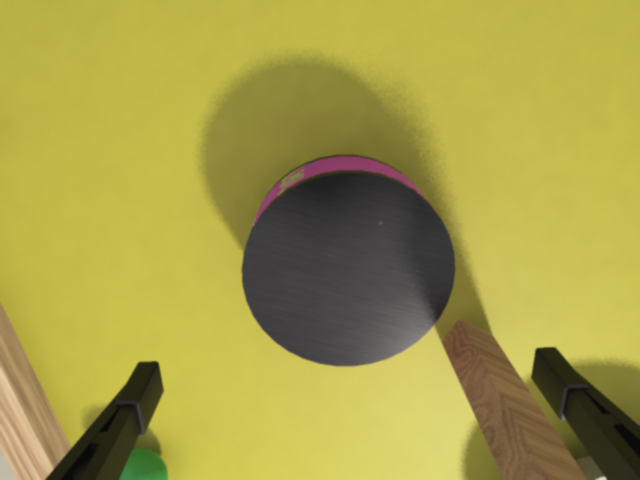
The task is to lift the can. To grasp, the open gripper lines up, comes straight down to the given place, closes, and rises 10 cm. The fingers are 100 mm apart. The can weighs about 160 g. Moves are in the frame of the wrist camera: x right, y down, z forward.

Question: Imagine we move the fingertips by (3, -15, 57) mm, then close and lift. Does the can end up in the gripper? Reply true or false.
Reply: false

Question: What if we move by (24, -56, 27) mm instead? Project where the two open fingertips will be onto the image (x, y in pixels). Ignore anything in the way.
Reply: (263, 180) and (568, 169)
